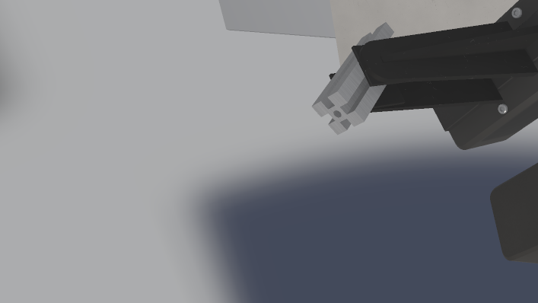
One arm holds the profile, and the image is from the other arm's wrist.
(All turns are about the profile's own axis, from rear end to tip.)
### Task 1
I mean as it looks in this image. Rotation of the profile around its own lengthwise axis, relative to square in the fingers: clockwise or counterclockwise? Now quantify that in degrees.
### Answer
Clockwise, 14°
